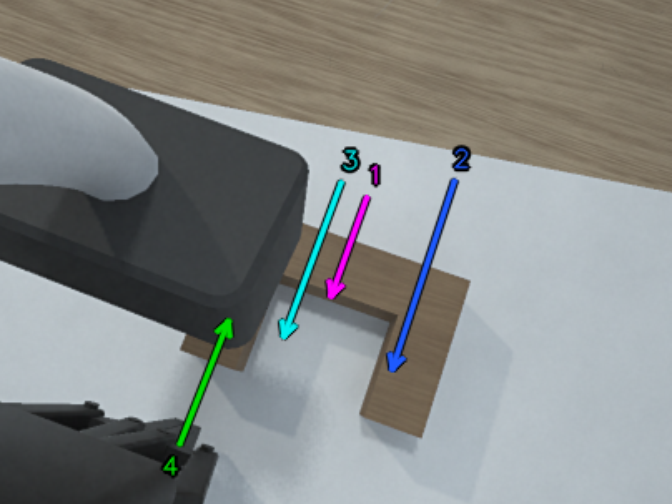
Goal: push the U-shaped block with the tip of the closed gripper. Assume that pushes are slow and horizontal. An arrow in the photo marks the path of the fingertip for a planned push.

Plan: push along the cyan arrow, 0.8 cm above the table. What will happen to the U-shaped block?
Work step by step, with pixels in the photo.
The push goes from (341, 182) to (283, 336).
In the photo, it goes mostly down.
The center of mass is at (331, 305).
The push's line passes left of the center of mass.
Pushing down, left of the center of mass, turns it counterclockwise.
Answer: It slides, and turns counterclockwise by about 35° (seen from above).
